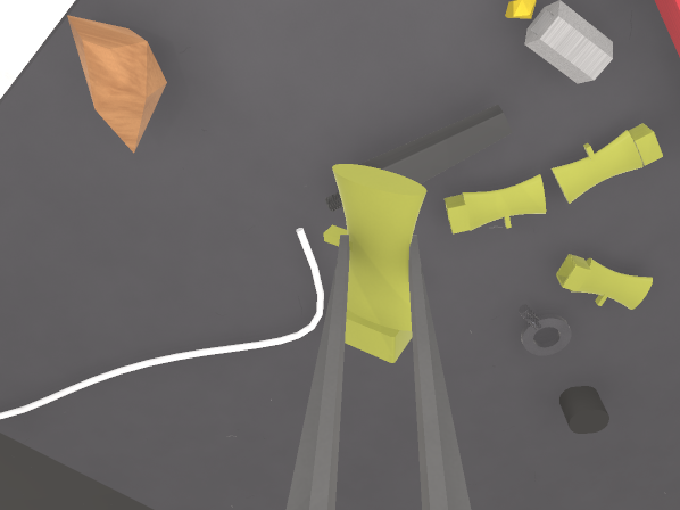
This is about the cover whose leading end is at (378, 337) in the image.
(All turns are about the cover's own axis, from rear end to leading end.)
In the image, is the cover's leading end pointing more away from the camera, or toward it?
away

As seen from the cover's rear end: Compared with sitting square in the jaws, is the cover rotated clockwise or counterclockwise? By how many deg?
clockwise, 29°

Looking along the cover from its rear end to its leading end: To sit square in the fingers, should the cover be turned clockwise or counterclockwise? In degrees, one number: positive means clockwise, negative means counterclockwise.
-29

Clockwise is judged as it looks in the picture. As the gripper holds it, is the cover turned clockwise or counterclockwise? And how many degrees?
clockwise, 29°
